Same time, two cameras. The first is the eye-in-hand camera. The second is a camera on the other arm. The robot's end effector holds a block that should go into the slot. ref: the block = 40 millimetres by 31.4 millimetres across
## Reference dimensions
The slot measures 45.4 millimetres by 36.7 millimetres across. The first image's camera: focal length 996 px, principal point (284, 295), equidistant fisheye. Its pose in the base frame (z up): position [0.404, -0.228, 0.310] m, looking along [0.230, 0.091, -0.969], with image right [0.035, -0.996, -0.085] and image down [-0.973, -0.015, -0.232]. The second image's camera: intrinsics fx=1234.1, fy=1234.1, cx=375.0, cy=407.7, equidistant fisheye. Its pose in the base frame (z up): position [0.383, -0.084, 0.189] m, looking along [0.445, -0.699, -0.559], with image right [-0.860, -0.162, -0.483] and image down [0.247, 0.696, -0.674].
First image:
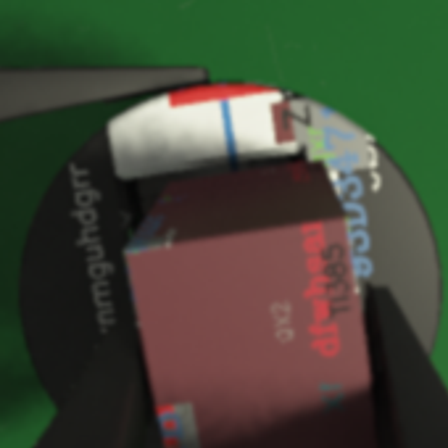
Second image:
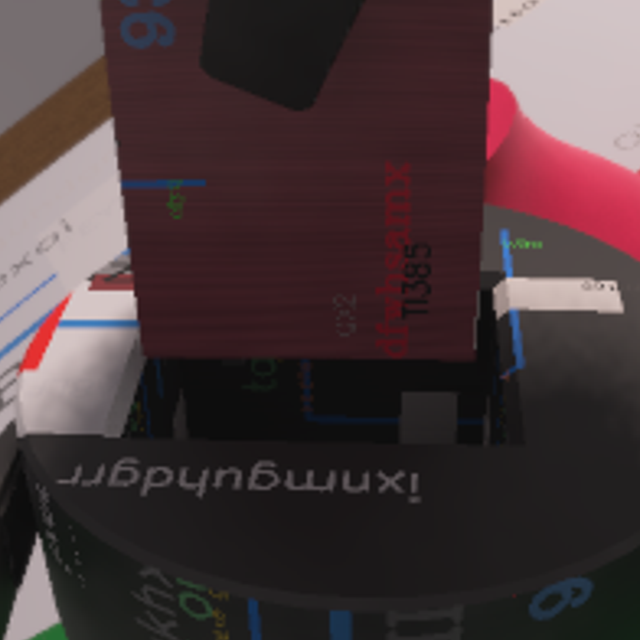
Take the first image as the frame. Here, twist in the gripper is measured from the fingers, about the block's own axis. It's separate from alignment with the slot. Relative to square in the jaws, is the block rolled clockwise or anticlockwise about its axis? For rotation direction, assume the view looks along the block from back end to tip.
anticlockwise
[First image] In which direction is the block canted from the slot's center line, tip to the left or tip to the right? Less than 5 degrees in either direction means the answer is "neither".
neither
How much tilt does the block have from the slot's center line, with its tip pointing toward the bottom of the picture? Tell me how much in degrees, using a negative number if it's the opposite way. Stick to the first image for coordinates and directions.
-1
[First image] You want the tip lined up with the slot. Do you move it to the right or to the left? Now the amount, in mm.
7.0 mm left
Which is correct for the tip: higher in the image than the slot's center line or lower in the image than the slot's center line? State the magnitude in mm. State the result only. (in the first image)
2.2 mm higher
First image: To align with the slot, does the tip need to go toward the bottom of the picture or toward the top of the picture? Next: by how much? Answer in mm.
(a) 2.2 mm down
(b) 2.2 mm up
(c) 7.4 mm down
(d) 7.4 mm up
a
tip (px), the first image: (261, 265)
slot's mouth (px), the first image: (227, 272)
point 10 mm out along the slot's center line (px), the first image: (228, 283)
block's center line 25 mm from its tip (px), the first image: (260, 296)
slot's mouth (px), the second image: (321, 346)
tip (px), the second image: (315, 288)
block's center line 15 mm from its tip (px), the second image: (312, 186)
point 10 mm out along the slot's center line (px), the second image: (319, 277)
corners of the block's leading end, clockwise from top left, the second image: (181, 227), (465, 229), (475, 362), (143, 358)
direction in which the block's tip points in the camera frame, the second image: [0.00, 0.78, 0.62]
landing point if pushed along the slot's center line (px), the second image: (316, 316)
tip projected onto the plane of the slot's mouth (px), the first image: (260, 261)
